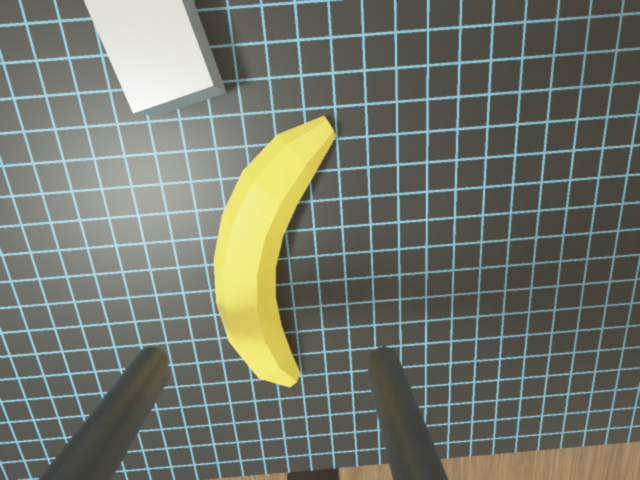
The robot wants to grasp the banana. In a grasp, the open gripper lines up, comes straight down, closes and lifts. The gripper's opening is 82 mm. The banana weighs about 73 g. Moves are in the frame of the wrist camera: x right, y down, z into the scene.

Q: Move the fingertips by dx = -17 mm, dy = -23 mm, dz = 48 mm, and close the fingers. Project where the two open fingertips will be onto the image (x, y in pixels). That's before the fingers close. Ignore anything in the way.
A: [174, 292] and [325, 293]

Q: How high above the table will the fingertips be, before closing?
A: 6 mm

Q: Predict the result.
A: It's held firmly, and lifts cleanly.

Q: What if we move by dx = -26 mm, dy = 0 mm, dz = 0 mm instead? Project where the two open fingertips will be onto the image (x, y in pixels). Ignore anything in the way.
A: [106, 366] and [306, 365]

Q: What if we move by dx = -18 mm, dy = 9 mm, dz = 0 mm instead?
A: [126, 387] and [325, 386]
